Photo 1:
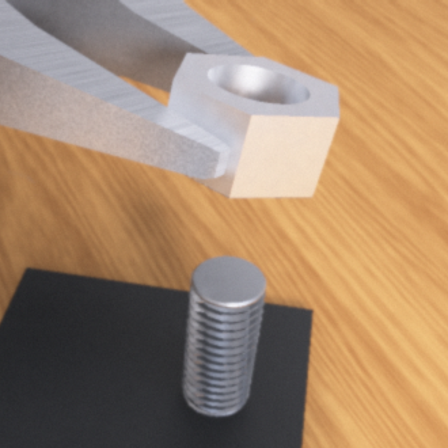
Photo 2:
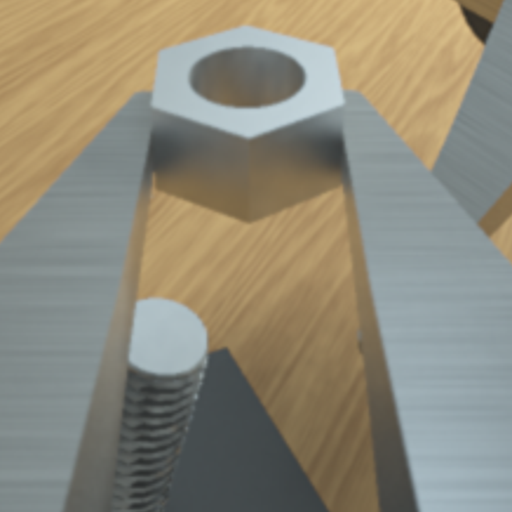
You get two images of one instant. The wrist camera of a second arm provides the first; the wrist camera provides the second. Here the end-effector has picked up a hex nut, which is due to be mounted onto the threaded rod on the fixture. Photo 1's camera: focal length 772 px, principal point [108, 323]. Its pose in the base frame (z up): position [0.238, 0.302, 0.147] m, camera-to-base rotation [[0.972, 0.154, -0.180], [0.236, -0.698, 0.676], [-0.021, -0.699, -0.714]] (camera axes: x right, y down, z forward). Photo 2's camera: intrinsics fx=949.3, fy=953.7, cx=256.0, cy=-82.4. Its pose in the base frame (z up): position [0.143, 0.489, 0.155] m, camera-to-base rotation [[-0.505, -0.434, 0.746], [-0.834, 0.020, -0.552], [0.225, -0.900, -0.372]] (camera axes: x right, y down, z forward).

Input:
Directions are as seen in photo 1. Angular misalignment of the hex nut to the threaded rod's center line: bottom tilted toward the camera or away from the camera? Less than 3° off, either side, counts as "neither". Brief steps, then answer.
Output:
Bottom at [237, 161]
10 mm back along its center line: [252, 105]
If it were straight, that would be at [243, 108]
The difference has a component of 5.8 px away from the camera
At about 3.21 px/mm, that's 5.8 / 3.21 = 1.8 mm
Its back end leans asin(1.8 / 10) = 10° that way, so its bottom points toward the camera
=> toward
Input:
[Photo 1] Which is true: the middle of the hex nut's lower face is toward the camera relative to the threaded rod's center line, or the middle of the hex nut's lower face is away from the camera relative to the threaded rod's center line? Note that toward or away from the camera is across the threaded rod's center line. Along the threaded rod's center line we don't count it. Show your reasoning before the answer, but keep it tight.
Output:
Photo 1: bottom at [237, 161], threaded rod at [228, 279]
Photo 2: bottom at [247, 157], threaded rod at [161, 334]
Let g be the gap along the axis, d the offset away from photo 1's camera, and s the offset to the right in photo 1
s ≈ -0.9 mm
In photo 1 it looks 19.8 mm out along the axis: 0.74 g + 0.67 d = 19.8
In photo 2 it looks 25.5 mm out along the axis: 0.69 g - 0.46 d + 0.55 s = 25.5
Solving: g = 33.0 mm, d = -6.9 mm
=> toward
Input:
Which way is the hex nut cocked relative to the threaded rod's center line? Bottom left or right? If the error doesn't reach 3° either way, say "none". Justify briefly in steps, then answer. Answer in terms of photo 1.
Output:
Bottom at [237, 161]
10 mm back along its center line: [252, 105]
If it were straight, that would be at [243, 108]
The difference has a component of 8.7 px right
At about 6.29 px/mm, that's 8.7 / 6.29 = 1.4 mm
Its back end leans asin(1.4 / 10) = 8° that way, so its bottom points left
=> left
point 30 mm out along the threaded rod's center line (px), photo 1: [244, 154]
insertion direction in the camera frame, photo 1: [0.02, 0.70, 0.71]
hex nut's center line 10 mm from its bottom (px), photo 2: [247, 98]
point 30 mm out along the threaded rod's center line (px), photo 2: [200, 178]
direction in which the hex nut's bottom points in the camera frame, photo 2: [0.00, 0.93, 0.37]
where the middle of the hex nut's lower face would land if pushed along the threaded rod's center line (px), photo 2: [201, 326]
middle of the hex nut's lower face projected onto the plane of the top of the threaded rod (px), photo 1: [221, 301]
